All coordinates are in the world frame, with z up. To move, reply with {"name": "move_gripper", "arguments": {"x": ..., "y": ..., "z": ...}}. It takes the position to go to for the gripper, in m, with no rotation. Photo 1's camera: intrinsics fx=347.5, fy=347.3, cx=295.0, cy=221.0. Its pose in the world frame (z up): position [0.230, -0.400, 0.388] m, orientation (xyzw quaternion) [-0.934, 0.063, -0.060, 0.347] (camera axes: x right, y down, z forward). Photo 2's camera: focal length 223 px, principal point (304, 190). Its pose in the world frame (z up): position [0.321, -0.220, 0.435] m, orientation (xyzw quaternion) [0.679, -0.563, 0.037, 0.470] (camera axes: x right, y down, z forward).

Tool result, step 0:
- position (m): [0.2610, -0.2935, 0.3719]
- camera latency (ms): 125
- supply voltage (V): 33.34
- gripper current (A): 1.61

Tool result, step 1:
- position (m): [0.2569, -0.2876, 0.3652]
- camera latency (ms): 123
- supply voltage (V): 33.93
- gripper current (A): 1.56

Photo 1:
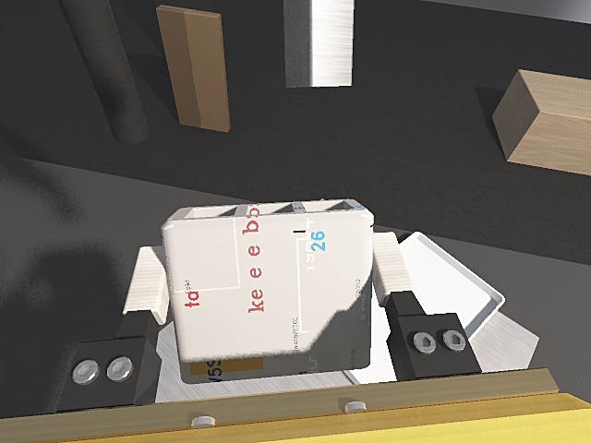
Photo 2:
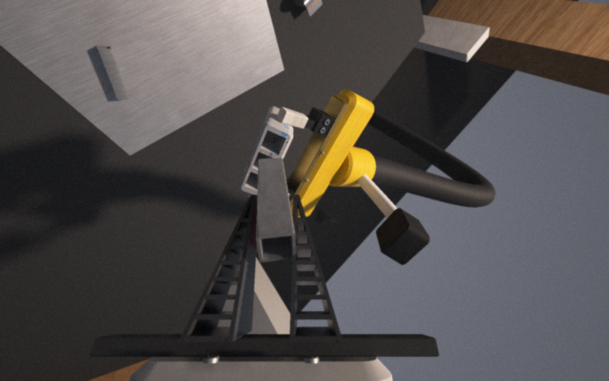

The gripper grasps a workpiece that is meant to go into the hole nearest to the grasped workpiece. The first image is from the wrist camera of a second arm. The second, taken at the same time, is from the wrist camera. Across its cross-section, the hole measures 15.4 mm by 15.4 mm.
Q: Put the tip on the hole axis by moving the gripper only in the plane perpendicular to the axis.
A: {"name": "move_gripper", "arguments": {"x": 0.2596, "y": -0.2858, "z": 0.3639}}
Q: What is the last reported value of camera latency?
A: 123 ms
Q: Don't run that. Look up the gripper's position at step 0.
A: [0.2610, -0.2935, 0.3719]
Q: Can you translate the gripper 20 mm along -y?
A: {"name": "move_gripper", "arguments": {"x": 0.2569, "y": -0.3076, "z": 0.3652}}
